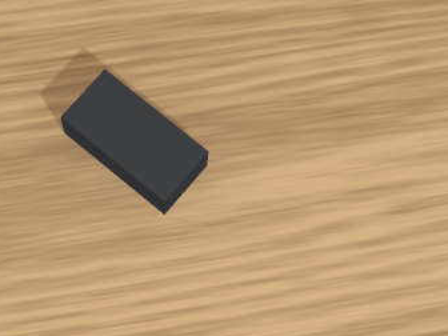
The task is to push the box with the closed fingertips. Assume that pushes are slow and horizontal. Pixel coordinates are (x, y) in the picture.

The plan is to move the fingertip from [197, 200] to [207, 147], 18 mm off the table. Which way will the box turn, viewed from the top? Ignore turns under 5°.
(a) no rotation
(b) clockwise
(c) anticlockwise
c
